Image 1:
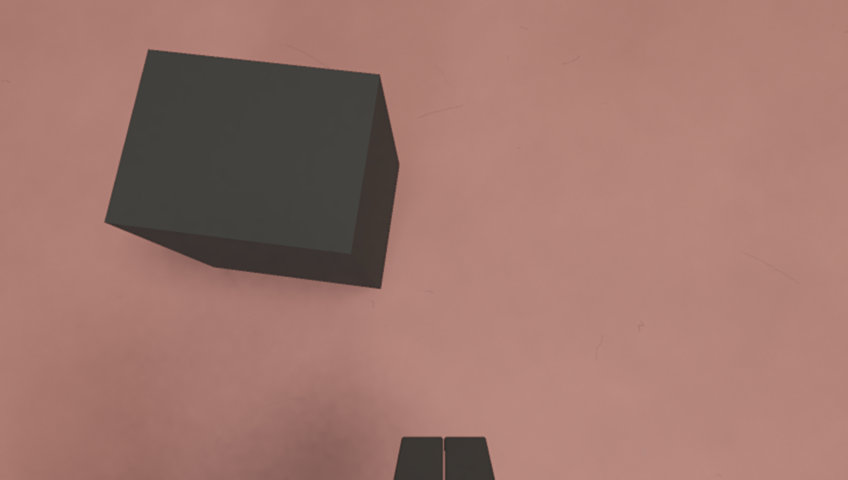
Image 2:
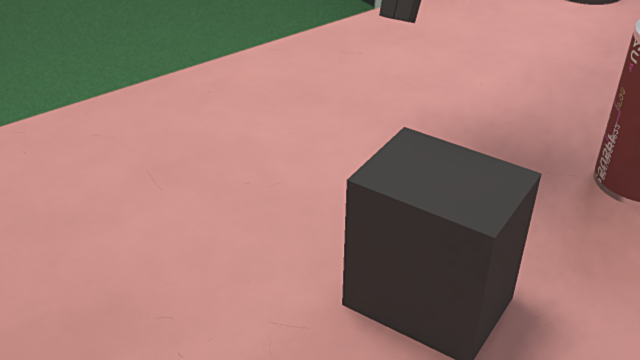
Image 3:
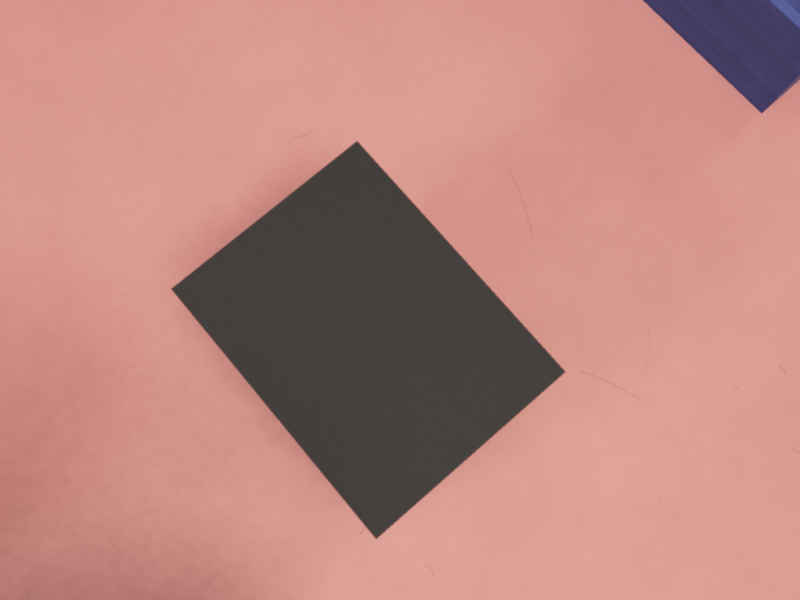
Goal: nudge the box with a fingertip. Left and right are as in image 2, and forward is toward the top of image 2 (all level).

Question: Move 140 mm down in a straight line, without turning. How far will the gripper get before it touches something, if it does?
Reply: About 131 mm
